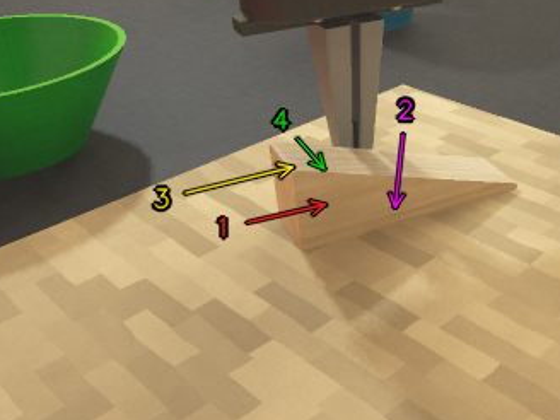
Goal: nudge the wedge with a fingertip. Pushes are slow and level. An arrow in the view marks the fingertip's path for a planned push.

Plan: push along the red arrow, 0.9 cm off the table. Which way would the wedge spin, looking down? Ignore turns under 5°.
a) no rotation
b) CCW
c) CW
a
